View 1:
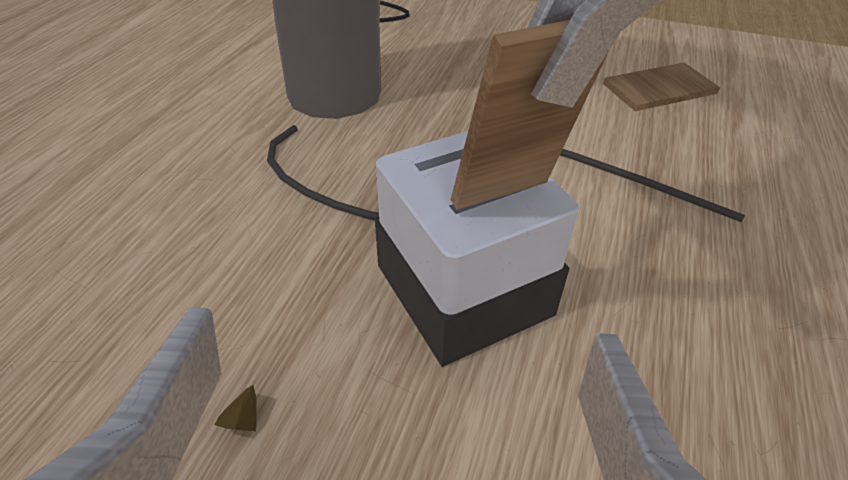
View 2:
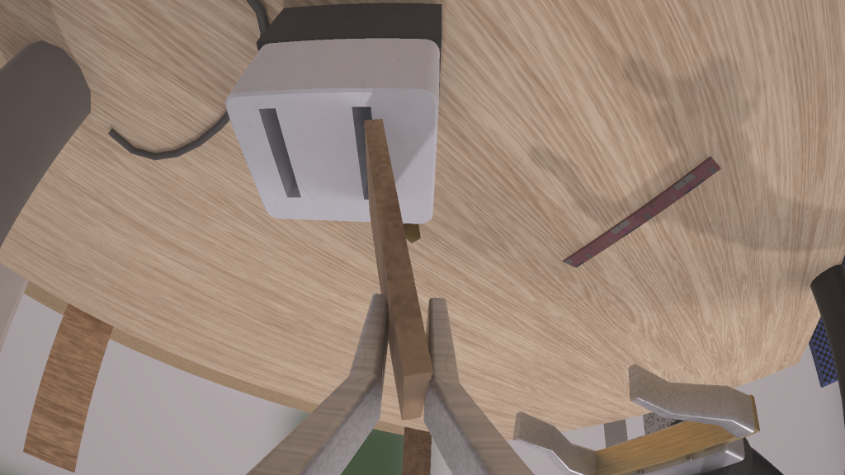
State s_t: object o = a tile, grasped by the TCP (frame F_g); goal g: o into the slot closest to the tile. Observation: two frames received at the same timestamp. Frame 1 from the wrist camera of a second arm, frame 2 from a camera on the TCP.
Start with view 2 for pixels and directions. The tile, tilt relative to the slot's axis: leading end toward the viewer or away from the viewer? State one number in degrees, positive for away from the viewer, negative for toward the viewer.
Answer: 3
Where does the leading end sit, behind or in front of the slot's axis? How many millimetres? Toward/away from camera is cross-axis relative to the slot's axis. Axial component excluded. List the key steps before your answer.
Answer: View 2: leading end at [375, 170], slot at [366, 157]
View 1: leading end at [499, 191], slot at [496, 194]
Let g be the gap along the axis, d the offset away from view 2's camera, and s the offset to the right in view 2
s ≈ 3.4 mm
In view 2 it looks 3.5 mm out along the axis: 0.69 g + 0.73 d - 0.01 s = 3.5
In view 1 it looks 1.4 mm out along the axis: 0.77 g - 0.28 d - 0.57 s = 1.4
Solving: g = 4.5 mm, d = 0.6 mm
So: behind, 0.6 mm
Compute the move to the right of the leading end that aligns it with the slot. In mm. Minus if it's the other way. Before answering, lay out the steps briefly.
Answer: Leading end at [375, 170], slot at [366, 157]
Gap along the axis ≈ 4.6 mm
Pushed straight in, it lands at [376, 160]
Its miss has a component of 10.2 px to the right
Scale that way ≈ 2.94 px/mm
Offset = 10.2 / 2.94 = 3.5 mm
So: -3.5
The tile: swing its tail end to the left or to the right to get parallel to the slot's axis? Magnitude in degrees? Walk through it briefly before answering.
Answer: Leading end at [375, 170]
50 mm back along its center line: [396, 304]
If it were straight, that would be at [353, 306]
The difference has a component of 41.6 px to the right
At about 3.86 px/mm, that's 41.6 / 3.86 = 10.8 mm
Its tail end leans asin(10.8 / 50) = 12° that way, so its leading end points to the left
So: left, 12 degrees
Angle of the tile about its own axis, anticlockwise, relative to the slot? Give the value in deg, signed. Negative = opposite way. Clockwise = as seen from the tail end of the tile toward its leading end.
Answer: -2
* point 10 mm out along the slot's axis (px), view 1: [499, 175]
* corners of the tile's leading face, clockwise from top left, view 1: [450, 199], [540, 173], [546, 183], [456, 210]
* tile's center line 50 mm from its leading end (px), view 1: [534, 96]
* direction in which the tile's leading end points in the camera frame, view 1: [-0.12, 0.55, 0.82]
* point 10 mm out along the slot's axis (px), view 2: [362, 178]
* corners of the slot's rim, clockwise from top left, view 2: [351, 106], [371, 106], [379, 199], [364, 199]
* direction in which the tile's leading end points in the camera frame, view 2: [-0.18, -0.79, 0.58]
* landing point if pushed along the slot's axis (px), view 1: [498, 199]
